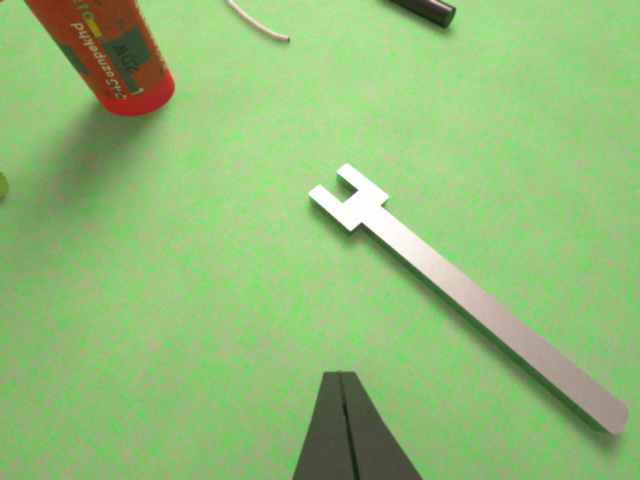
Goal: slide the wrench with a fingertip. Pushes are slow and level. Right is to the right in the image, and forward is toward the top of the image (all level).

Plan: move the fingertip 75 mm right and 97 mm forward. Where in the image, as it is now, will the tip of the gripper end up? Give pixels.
(456, 202)

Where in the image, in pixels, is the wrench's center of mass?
(434, 271)

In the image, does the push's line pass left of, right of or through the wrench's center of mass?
Left of it

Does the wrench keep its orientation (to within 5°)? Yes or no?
No

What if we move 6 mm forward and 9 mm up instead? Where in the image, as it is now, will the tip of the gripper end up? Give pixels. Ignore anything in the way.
(339, 361)

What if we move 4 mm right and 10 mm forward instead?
(347, 353)

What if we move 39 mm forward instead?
(337, 294)
